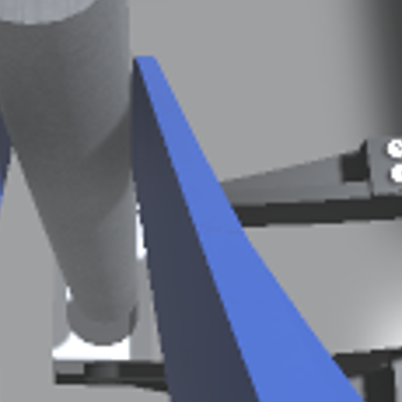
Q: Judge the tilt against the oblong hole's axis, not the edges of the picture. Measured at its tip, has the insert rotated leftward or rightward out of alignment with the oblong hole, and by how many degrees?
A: Rightward, 5°
